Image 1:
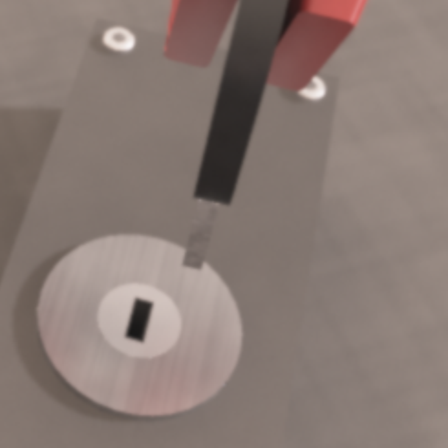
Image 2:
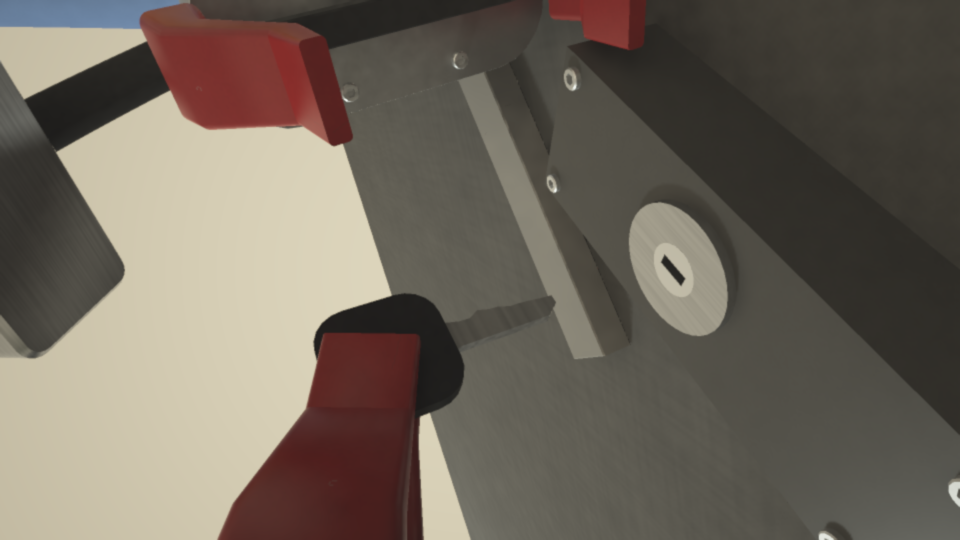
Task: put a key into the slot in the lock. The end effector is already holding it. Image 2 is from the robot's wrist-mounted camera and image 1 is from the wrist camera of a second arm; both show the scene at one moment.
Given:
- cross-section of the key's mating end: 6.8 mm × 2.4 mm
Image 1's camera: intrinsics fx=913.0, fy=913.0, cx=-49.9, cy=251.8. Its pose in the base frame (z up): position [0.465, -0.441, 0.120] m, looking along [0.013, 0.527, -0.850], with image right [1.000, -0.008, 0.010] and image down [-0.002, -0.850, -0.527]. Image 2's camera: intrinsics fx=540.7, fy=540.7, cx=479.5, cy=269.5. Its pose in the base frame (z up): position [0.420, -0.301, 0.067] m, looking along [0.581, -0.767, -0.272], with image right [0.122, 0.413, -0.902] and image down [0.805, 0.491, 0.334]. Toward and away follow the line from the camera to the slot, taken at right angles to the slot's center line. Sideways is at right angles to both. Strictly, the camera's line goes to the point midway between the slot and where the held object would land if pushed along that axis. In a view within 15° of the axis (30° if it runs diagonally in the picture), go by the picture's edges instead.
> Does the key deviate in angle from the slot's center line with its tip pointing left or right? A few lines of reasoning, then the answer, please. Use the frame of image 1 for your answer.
Tip at (193, 261)
30 mm back along its center line: (236, 96)
If it were straight, that would be at (265, 102)
The difference has a component of 29.0 px left
At about 10.51 px/mm, that's 29.0 / 10.51 = 2.8 mm
Its rear end leans asin(2.8 / 30) = 5° that way, so its tip points right
Final answer: Right
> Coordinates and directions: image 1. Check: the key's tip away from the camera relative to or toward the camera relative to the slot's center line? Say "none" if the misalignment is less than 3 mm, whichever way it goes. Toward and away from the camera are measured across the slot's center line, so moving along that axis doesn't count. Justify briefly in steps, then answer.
Image 1: tip at (193, 261), slot at (139, 319)
Image 2: tip at (552, 301), slot at (672, 270)
Let g be the gap along the axis, d the offset away from image 1's camera, and s the offset to the right in image 1
s ≈ 3.6 mm
In image 1 it looks 9.3 mm out along the axis: 0.5 g + 0.87 d - 0.02 s = 9.3
In image 2 it looks 25.6 mm out along the axis: 0.83 g - 0.17 d + 0.53 s = 25.6
Solving: g = 27.5 mm, d = -5.0 mm
Final answer: Toward
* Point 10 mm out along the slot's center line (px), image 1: (152, 287)
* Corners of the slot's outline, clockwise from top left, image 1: (135, 296), (154, 302), (143, 343), (124, 337)
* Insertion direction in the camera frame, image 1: [-0.01, 0.53, 0.85]
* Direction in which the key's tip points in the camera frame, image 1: [0.08, 0.55, 0.83]
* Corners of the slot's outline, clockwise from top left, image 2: (664, 253), (685, 278), (681, 286), (660, 262)
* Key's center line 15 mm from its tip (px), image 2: (491, 322)
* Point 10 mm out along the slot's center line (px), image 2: (636, 285)
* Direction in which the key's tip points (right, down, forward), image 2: [0.90, -0.27, 0.34]
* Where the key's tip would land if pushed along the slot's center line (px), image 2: (654, 260)
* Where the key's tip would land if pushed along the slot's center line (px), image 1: (150, 355)
